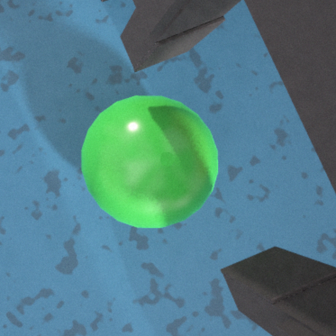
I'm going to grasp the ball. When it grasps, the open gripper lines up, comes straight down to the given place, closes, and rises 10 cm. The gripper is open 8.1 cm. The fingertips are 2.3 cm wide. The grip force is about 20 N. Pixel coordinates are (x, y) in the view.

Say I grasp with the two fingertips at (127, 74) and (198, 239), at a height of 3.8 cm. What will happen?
It's held firmly, and lifts cleanly.
